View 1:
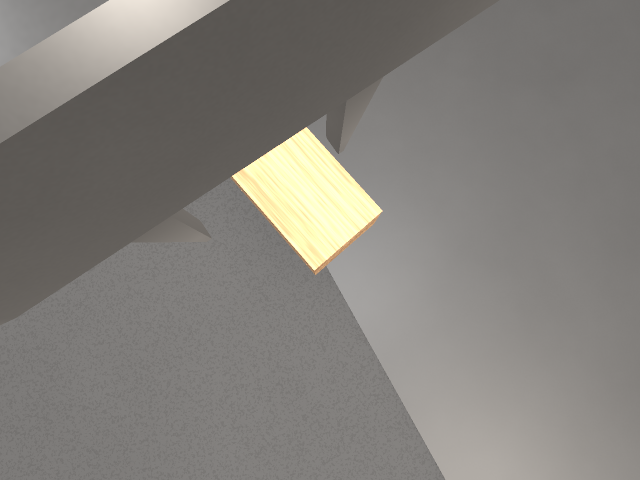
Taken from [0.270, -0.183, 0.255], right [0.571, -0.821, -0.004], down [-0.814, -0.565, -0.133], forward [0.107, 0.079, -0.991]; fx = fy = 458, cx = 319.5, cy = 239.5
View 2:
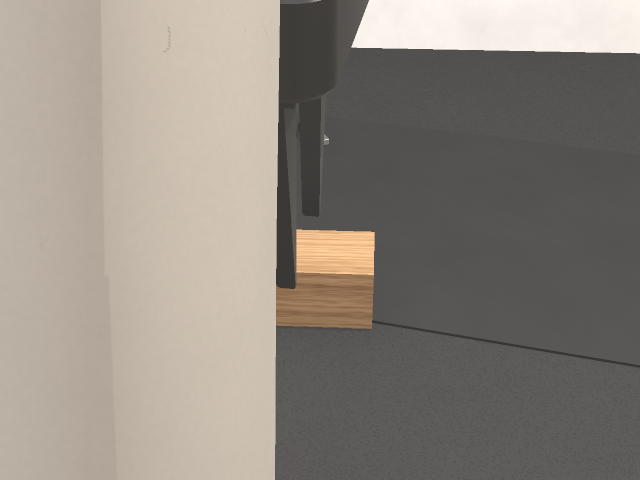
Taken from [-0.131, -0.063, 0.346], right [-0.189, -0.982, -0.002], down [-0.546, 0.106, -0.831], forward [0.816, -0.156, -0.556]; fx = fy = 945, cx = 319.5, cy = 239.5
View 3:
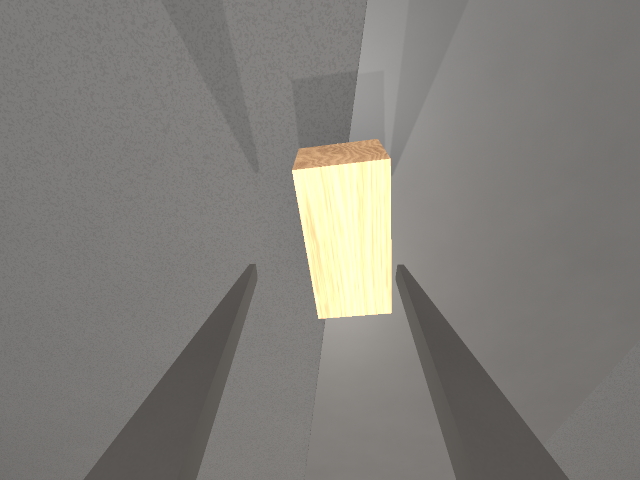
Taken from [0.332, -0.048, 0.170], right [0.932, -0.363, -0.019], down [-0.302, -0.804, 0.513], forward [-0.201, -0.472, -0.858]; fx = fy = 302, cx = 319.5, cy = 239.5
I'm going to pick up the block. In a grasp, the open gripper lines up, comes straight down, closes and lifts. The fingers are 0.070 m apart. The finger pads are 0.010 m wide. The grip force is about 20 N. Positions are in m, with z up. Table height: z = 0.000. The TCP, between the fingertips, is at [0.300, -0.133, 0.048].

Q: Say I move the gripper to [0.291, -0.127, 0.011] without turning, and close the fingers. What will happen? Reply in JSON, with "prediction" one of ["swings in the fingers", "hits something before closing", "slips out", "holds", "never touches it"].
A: {"prediction": "hits something before closing"}

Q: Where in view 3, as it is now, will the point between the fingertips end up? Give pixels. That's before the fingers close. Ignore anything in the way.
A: [309, 230]

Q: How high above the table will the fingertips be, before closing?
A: 0.011 m
